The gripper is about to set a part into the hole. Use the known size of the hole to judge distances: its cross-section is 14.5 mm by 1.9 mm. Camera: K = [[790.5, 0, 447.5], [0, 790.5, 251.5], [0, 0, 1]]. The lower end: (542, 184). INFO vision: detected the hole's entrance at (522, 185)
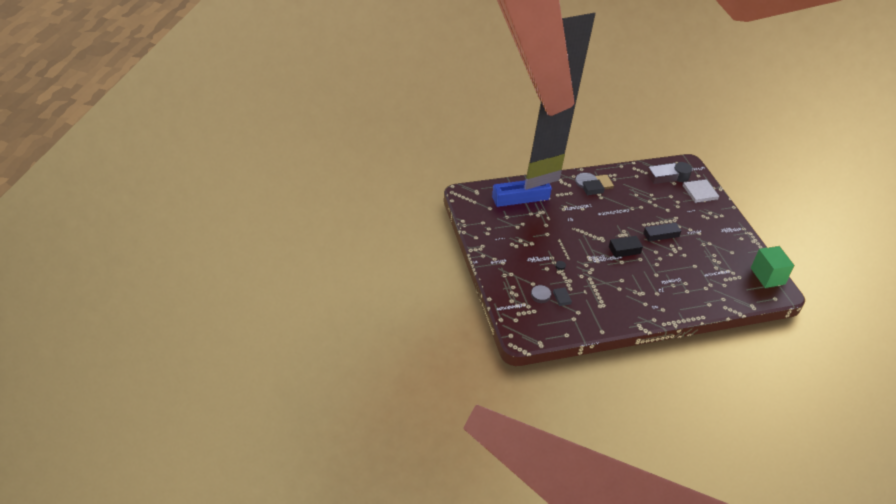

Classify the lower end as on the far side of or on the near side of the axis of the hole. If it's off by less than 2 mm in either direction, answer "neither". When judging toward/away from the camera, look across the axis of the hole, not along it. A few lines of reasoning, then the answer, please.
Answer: Lower end at (542, 184), hole at (522, 185)
Gap along the axis ≈ 0.7 mm
Pushed straight in, it lands at (541, 185)
Its miss has a component of 2.4 px to the far side
Scale that way ≈ 1.99 px/mm
Offset = 2.4 / 1.99 = 1.2 mm
=> neither
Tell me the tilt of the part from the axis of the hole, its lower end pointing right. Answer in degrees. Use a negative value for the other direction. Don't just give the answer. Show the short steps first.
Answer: Lower end at (542, 184)
50 mm back along its center line: (571, 37)
If it were straight, that would be at (564, 43)
The difference has a component of 6.2 px right
At about 3.65 px/mm, that's 6.2 / 3.65 = 1.7 mm
Its back end leans asin(1.7 / 50) = 2° that way, so its lower end points left
=> -2
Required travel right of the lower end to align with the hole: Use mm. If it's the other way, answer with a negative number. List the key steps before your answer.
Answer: Lower end at (542, 184), hole at (522, 185)
Gap along the axis ≈ 0.7 mm
Pushed straight in, it lands at (541, 185)
Its miss has a component of 19.0 px right
Scale that way ≈ 3.15 px/mm
Offset = 19.0 / 3.15 = 6.0 mm
=> -6.0
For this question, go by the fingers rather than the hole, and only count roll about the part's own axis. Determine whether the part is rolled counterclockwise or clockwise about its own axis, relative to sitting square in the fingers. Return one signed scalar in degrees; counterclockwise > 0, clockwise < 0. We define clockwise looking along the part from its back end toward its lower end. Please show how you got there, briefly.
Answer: Across its lower end, its midline runs from (524, 189) to (558, 179)
Square in the fingers, that would run from (522, 185) to (561, 182)
So it's rolled about 16° counterclockwise
=> 16
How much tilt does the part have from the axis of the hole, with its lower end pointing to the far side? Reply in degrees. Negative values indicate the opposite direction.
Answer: -5
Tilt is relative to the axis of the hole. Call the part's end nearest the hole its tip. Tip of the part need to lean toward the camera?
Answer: No
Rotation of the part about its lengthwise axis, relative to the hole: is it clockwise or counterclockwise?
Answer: Counterclockwise
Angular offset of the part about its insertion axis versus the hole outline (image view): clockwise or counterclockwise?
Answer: counterclockwise
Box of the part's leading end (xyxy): [524, 178, 559, 189]
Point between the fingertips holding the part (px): (557, 105)
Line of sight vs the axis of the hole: 51 degrees
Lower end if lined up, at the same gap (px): (522, 183)
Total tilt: 5 degrees
